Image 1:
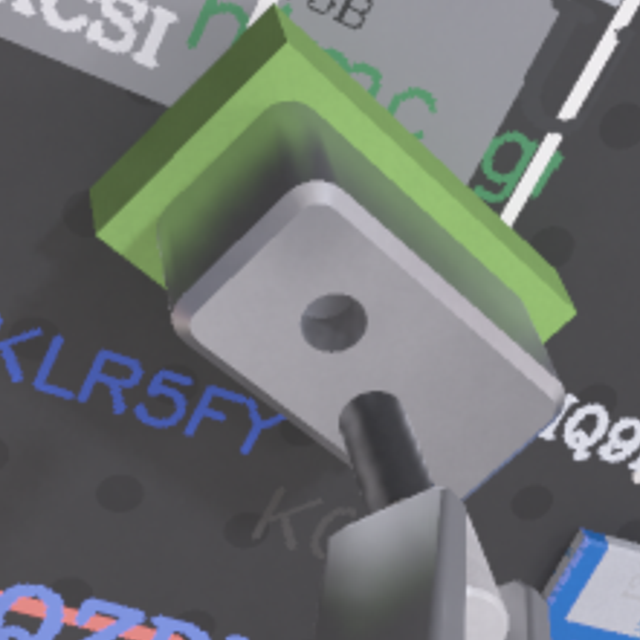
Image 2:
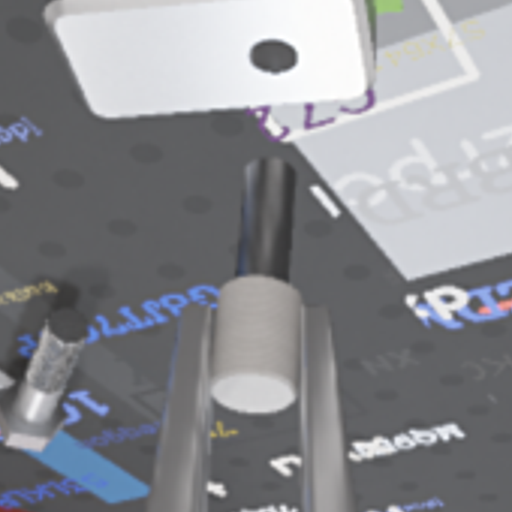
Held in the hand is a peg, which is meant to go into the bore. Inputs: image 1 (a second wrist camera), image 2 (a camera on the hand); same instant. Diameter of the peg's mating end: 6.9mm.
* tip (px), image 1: (372, 419)
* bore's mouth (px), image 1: (334, 323)
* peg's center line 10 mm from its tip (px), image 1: (393, 479)
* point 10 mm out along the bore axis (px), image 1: (349, 372)
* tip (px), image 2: (270, 173)
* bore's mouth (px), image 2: (273, 56)
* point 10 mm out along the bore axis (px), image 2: (271, 112)
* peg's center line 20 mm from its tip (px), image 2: (260, 301)
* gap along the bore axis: 20 mm
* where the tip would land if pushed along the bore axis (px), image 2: (275, 61)
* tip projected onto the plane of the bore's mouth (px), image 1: (339, 318)

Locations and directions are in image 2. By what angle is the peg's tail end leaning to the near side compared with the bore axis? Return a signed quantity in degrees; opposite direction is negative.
-1

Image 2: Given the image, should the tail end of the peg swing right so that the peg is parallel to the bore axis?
yes

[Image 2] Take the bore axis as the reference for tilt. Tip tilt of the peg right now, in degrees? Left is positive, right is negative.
-2°

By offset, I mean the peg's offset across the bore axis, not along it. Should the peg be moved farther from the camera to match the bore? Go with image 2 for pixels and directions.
No

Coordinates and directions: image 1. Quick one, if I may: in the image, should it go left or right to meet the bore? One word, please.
left

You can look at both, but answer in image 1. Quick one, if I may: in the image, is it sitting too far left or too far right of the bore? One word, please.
right
